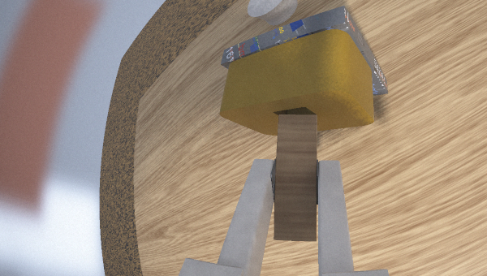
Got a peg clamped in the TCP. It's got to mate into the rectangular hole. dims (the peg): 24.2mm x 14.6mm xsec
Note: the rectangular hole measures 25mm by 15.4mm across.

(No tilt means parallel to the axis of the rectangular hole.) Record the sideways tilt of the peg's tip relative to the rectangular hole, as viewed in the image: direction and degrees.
Left, 2°

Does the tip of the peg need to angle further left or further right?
Further right

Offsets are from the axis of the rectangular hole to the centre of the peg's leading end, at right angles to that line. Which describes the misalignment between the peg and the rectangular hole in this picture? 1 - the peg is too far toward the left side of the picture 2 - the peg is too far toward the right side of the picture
2

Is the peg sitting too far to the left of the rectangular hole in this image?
No

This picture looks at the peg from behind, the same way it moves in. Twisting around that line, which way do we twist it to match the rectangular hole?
Counterclockwise.

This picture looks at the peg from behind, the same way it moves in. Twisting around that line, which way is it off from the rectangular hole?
Clockwise.
